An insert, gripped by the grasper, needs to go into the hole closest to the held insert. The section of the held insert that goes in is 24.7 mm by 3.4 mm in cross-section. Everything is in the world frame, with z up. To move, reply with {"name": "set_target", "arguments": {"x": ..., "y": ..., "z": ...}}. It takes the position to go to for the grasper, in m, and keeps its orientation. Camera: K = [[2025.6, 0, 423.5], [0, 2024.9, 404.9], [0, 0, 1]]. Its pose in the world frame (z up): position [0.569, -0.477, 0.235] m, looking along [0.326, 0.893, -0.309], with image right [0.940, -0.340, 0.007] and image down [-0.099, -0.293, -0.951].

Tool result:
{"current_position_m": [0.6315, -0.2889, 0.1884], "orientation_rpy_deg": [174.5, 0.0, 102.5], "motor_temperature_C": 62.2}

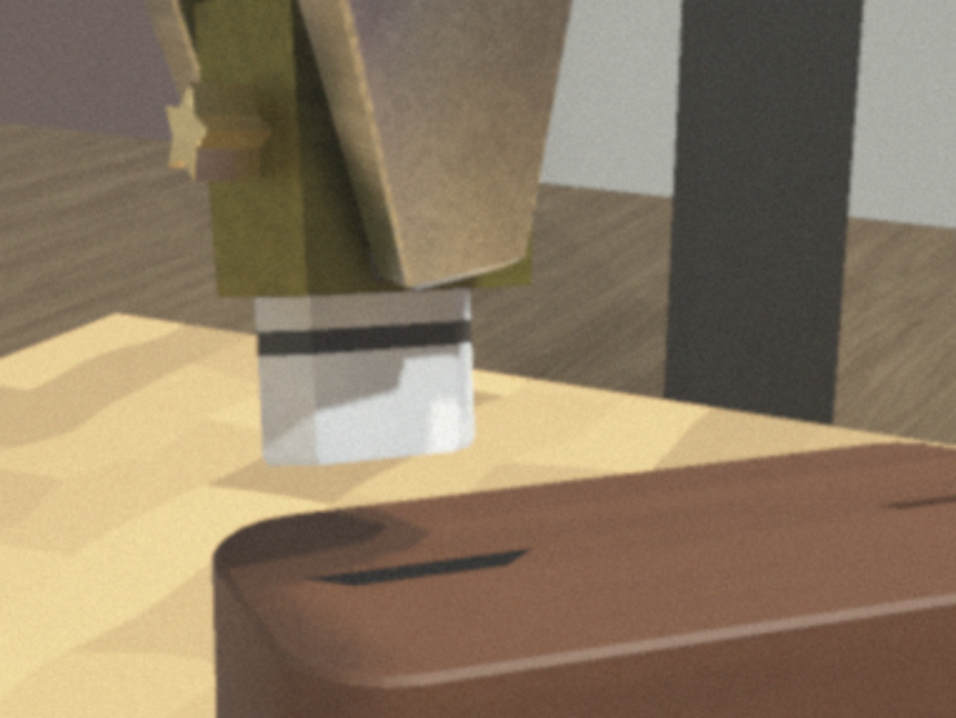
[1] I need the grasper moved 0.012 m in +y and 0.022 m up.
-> {"name": "set_target", "arguments": {"x": 0.6315, "y": -0.2769, "z": 0.2104}}
